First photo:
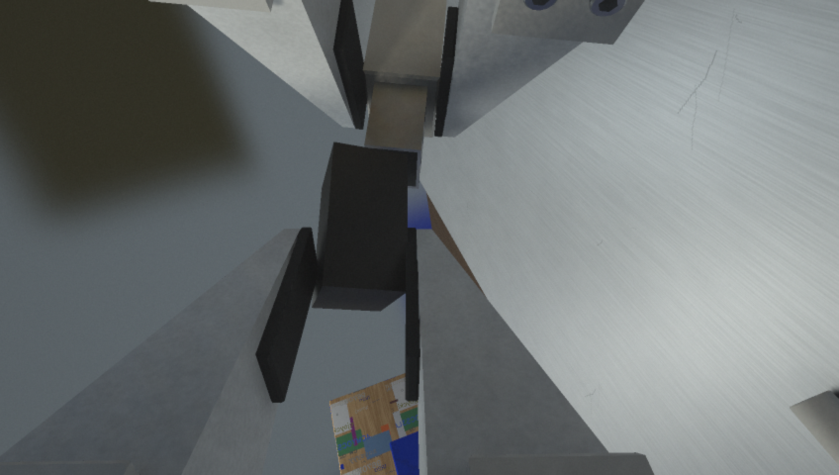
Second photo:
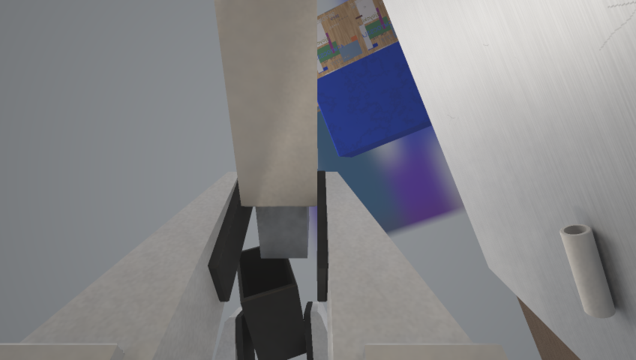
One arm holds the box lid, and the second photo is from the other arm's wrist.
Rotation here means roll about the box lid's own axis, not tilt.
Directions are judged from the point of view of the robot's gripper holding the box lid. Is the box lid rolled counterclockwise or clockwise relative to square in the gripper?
Clockwise

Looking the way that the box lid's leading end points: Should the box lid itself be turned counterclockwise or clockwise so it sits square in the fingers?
Counterclockwise

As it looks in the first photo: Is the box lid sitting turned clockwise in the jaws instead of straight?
Yes
